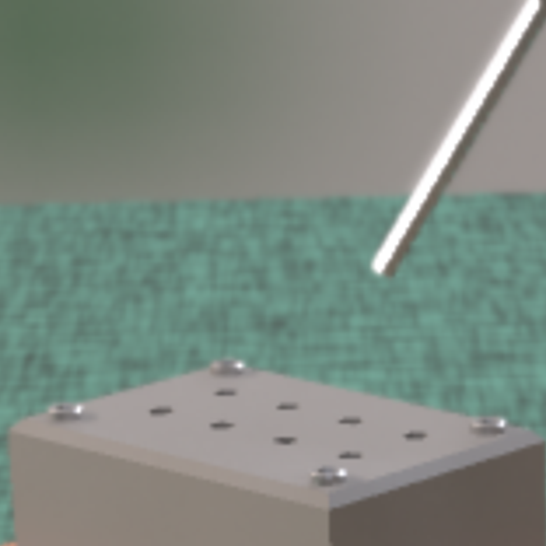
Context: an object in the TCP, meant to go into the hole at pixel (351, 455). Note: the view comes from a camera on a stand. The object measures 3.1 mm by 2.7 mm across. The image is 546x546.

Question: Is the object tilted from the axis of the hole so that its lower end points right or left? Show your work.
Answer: Lower end at (383, 272)
30 mm back along its center line: (502, 72)
If it were straight, that would be at (376, 38)
The difference has a component of 124.5 px right
At about 7.91 px/mm, that's 124.5 / 7.91 = 15.7 mm
Its top leans asin(15.7 / 30) = 32° that way, so its lower end points left
=> Left
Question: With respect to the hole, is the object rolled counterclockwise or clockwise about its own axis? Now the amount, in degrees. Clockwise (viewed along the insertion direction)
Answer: Unclear from this view: probably between 8 degrees clockwise and 60 degrees counterclockwise. A closer look or another angle would help.
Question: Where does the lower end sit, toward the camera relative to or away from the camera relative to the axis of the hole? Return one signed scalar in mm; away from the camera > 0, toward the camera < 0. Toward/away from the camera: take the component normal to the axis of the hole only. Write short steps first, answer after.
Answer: Lower end at (383, 272), hole at (351, 455)
Gap along the axis ≈ 22.8 mm
Pushed straight in, it lands at (388, 443)
Its miss has a component of 11.4 px away from the camera
Scale that way ≈ 2.06 px/mm
Offset = 11.4 / 2.06 = 5.5 mm
=> 5.5
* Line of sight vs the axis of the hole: 74 degrees
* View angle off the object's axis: 77 degrees
